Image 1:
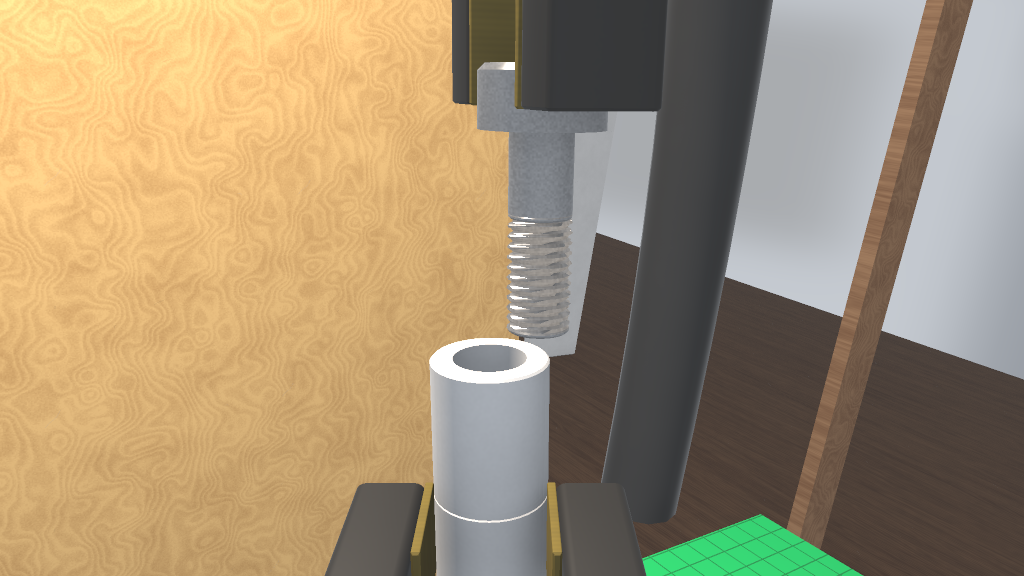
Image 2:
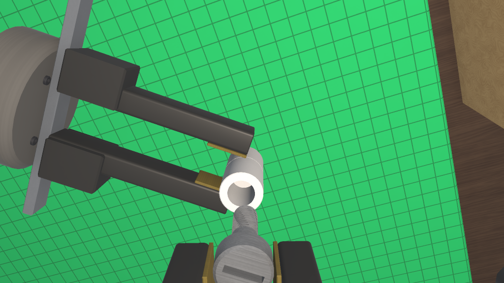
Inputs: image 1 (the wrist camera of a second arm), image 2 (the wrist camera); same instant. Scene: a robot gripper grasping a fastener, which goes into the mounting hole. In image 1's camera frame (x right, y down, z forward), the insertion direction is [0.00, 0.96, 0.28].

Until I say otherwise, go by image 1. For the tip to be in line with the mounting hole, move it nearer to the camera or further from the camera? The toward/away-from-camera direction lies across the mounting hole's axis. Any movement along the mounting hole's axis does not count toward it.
nearer

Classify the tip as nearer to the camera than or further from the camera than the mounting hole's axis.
further
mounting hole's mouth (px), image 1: (489, 357)
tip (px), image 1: (537, 329)
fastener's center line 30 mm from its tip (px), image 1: (541, 168)
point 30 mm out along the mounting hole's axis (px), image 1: (488, 193)
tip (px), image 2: (245, 215)
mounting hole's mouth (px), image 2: (241, 193)
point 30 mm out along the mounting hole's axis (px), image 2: (237, 220)
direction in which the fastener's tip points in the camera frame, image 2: [0.00, -0.26, 0.96]
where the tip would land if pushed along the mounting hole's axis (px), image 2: (245, 212)
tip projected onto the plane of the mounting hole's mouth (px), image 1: (537, 347)

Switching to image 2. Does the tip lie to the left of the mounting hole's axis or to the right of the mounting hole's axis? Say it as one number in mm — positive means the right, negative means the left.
3.4

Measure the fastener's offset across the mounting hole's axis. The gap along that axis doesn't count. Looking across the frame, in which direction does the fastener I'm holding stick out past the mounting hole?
To the right.

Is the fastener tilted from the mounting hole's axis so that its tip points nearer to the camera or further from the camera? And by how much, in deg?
nearer, 1 degree
